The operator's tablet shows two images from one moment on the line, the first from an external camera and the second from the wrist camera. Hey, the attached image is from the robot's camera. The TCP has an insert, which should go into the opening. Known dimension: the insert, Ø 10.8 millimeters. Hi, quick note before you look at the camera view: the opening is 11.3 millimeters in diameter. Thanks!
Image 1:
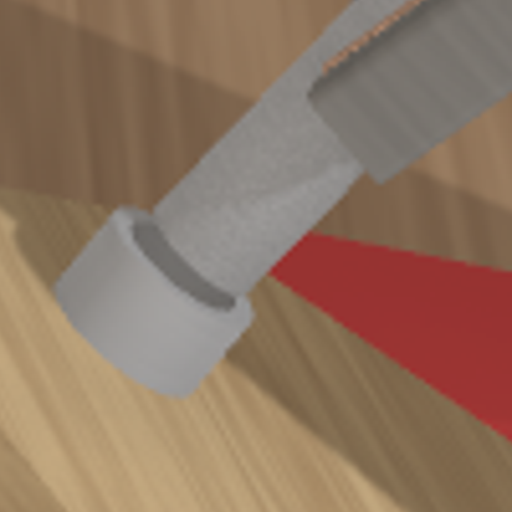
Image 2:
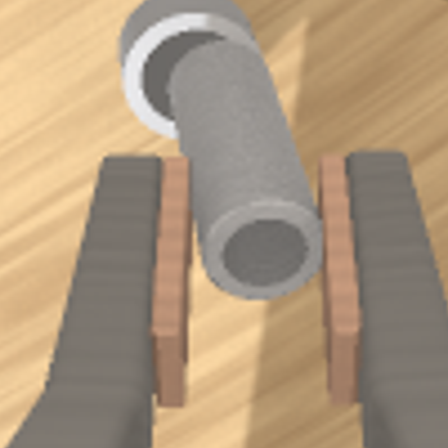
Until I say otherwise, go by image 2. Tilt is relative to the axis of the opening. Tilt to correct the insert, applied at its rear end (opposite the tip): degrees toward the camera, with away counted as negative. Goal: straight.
4°
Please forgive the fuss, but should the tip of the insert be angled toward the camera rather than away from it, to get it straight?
No
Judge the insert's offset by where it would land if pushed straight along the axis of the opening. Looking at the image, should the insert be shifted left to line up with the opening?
Yes
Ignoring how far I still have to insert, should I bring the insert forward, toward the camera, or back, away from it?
I should bring it forward.
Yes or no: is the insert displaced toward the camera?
No
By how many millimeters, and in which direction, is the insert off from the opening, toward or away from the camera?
1.1 mm away from the camera
